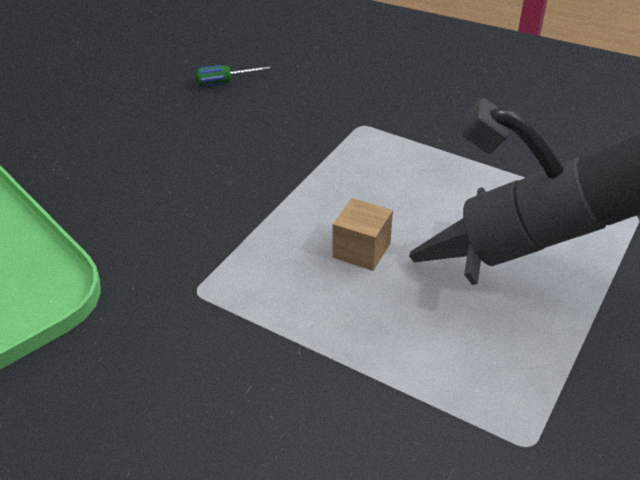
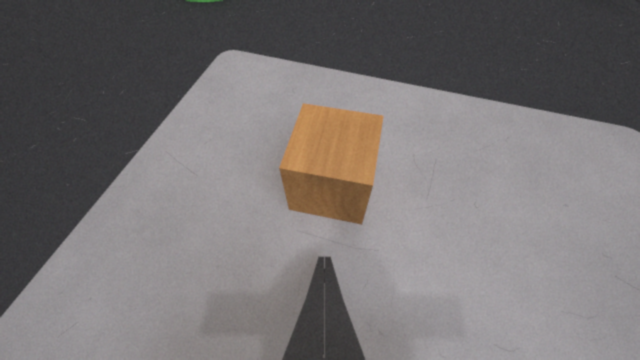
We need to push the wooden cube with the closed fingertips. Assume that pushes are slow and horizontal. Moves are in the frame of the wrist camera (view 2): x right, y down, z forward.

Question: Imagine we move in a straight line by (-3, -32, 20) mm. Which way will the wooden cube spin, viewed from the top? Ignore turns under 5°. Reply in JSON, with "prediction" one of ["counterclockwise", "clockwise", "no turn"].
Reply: {"prediction": "clockwise"}
